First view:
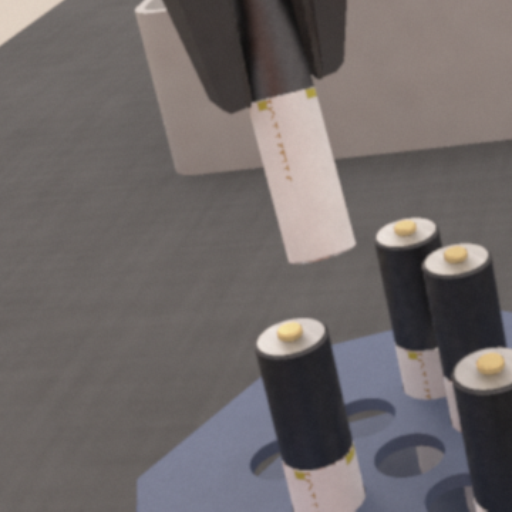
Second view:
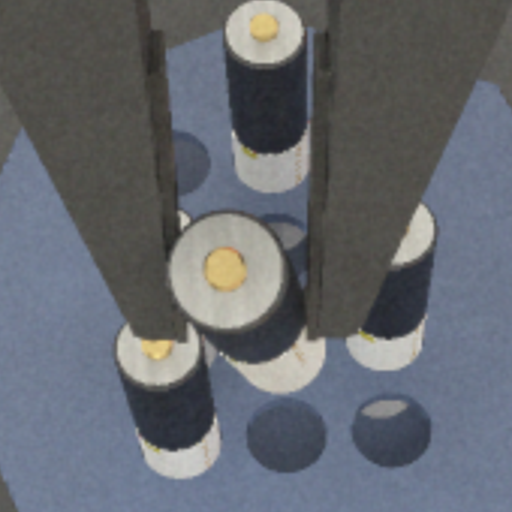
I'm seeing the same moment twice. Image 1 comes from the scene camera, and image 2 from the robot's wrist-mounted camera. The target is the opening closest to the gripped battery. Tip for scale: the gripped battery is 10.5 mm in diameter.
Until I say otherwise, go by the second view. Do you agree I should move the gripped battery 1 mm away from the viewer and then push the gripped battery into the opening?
No. Swing the gripped battery's upper end 5.4° to the right and 18.0° away from the viewer, pivoting on its bottom. Then make that move, and slide it straight in.
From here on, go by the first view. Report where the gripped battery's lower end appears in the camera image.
(323,255)
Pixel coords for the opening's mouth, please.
(362,417)
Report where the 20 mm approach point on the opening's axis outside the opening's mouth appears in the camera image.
(338,308)
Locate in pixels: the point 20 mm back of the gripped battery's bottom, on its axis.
(290,129)
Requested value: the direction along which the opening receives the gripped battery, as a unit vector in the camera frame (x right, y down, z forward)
[0.17, 0.93, 0.34]
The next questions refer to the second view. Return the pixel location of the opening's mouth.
(286,435)
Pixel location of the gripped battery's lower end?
(280,347)
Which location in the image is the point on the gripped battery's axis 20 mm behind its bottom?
(259,318)
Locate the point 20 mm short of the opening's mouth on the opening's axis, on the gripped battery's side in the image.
(282,369)
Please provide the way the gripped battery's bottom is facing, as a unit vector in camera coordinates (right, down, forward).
[0.05, -0.03, 1.00]
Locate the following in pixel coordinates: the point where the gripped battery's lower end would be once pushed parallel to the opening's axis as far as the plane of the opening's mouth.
(286,445)
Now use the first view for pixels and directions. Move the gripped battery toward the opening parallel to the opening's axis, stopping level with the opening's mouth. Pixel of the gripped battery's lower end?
(357,413)
